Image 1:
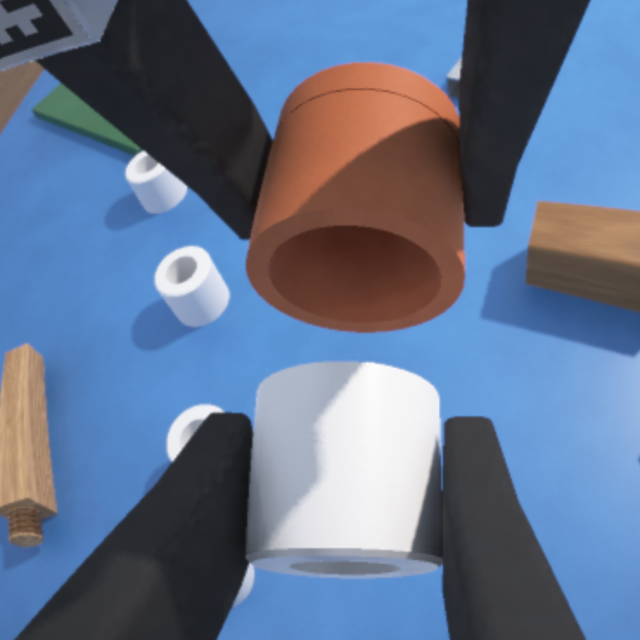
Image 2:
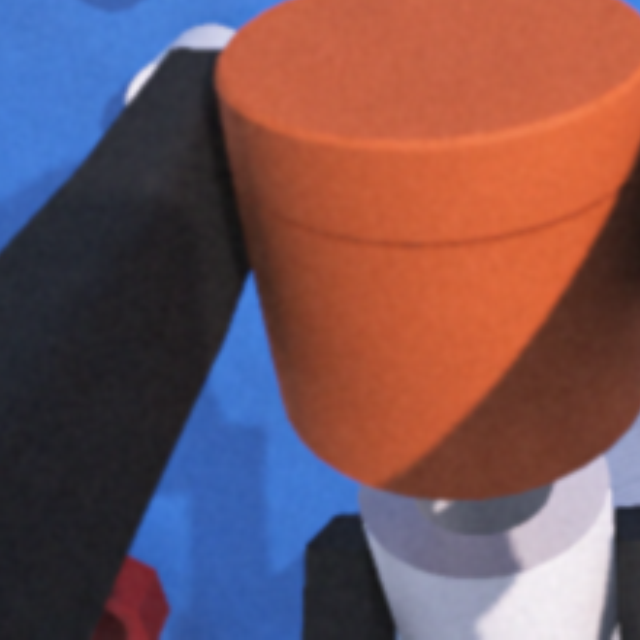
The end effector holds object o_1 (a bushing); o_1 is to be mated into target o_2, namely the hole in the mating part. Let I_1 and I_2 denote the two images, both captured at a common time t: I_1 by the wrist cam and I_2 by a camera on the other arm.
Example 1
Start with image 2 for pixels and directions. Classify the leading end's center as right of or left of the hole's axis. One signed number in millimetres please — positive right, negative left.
+0.3
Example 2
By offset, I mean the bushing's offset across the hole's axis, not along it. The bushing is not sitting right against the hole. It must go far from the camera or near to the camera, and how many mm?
Near to the camera, by 2.7 mm.
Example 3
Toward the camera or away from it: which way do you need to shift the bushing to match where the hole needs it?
Toward
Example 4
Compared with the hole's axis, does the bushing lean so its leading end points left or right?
left
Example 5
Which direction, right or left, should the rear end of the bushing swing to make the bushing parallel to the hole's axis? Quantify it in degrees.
left, 2°
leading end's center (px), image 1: (347, 401)
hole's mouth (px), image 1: (354, 279)
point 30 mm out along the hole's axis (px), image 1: (340, 460)
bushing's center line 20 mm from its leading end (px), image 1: (345, 533)
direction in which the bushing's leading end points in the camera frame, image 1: [-0.03, -0.89, 0.46]
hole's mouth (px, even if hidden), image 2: (465, 365)
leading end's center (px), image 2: (482, 483)
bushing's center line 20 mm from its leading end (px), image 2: (503, 589)
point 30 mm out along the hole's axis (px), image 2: (489, 558)
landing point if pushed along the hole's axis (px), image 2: (466, 347)
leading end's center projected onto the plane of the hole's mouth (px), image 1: (356, 288)
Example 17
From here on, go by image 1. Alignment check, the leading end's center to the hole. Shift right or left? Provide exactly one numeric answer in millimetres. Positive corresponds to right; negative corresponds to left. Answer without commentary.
-0.5
